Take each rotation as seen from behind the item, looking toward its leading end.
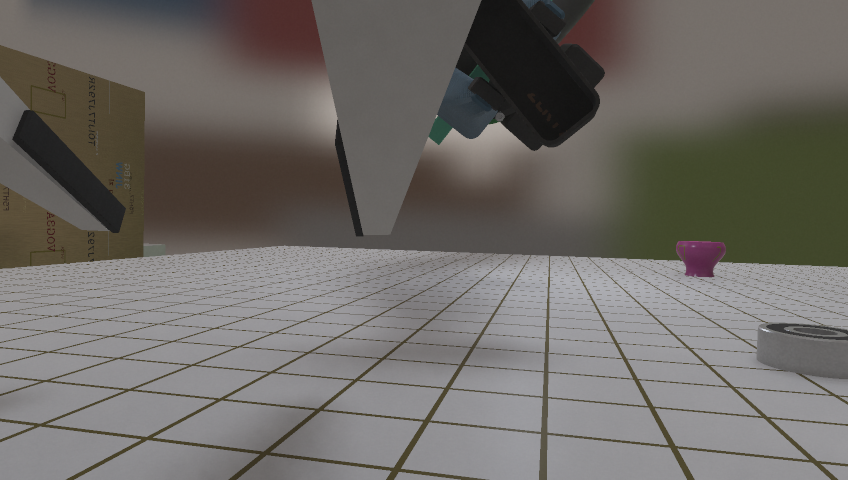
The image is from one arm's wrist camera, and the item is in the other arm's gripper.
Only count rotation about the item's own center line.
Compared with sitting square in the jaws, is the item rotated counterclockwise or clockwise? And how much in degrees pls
12 degrees counterclockwise
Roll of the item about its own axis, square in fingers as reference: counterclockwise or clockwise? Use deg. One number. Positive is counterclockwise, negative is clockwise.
12
